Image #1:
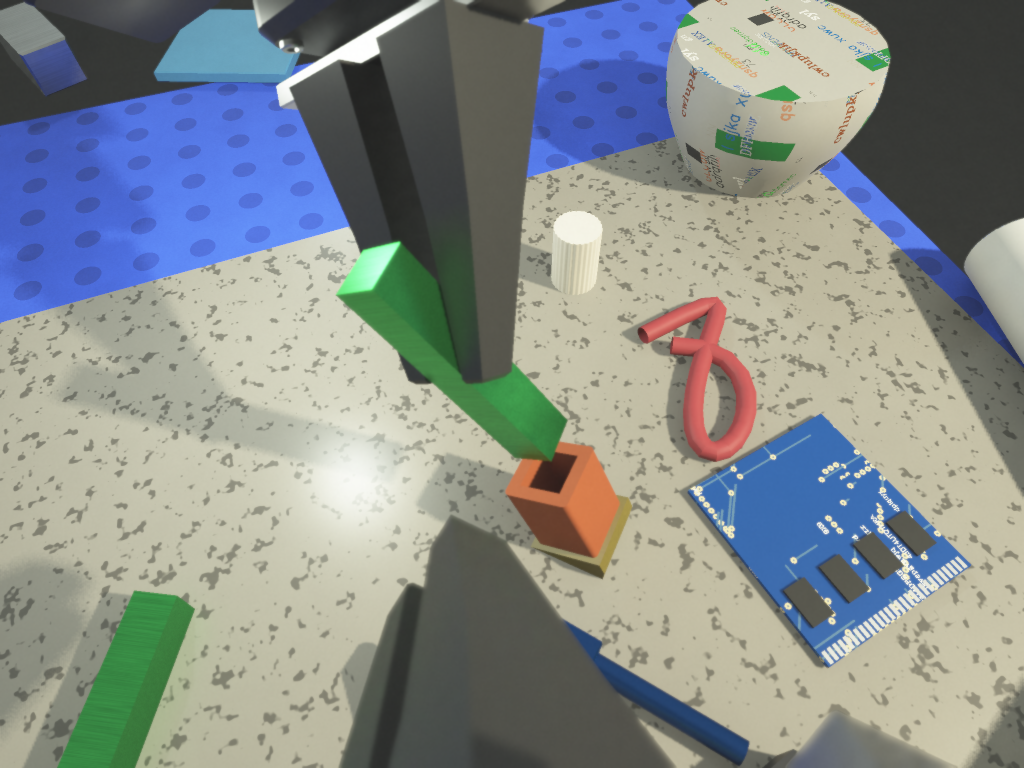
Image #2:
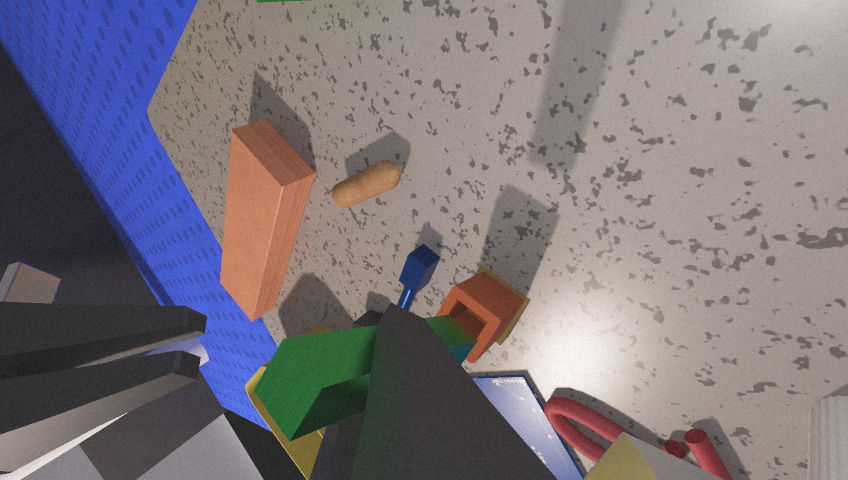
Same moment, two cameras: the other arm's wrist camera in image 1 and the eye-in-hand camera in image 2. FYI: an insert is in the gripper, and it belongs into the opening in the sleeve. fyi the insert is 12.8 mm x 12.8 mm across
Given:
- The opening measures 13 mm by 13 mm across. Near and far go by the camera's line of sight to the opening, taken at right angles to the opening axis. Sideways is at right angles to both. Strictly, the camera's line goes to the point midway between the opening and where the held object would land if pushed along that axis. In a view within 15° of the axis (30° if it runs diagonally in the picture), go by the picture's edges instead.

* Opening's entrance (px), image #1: [549, 470]
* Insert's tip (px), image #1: [541, 439]
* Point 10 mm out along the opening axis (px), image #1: [536, 449]
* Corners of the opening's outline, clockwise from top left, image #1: [539, 449], [577, 455], [559, 493], [520, 485]
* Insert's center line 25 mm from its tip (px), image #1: [488, 387]
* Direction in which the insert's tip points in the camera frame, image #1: [0.55, 0.57, 0.61]
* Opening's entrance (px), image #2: [463, 324]
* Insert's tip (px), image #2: [452, 342]
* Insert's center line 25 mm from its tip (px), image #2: [412, 353]
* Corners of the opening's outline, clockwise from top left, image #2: [457, 299], [487, 322], [469, 350], [440, 327]
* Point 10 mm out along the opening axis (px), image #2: [451, 333]
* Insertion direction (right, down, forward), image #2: [0.49, -0.10, 0.87]
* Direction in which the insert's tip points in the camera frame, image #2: [0.50, 0.11, 0.86]
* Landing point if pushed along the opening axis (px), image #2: [467, 331]
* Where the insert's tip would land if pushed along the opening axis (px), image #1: [555, 464]
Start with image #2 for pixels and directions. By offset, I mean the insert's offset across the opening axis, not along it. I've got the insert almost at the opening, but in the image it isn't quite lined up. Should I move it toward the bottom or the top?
top
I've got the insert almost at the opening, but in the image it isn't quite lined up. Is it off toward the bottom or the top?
bottom
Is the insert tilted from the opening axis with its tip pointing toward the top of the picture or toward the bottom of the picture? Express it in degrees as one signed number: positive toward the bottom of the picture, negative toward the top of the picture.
+10
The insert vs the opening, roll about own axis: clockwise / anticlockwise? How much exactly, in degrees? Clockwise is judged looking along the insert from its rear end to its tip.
0 degrees
